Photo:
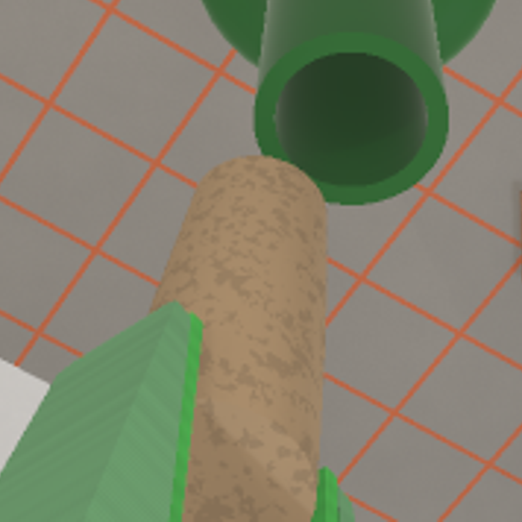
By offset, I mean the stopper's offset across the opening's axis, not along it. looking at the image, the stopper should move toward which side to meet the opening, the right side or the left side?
the right side
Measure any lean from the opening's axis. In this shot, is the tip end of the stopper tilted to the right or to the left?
It's tilted to the right.
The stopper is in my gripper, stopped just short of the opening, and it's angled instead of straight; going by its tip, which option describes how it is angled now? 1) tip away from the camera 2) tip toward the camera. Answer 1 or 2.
2
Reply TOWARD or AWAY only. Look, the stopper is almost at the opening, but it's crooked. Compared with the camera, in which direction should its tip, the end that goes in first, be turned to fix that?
AWAY
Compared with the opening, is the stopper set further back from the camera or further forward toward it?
Further back
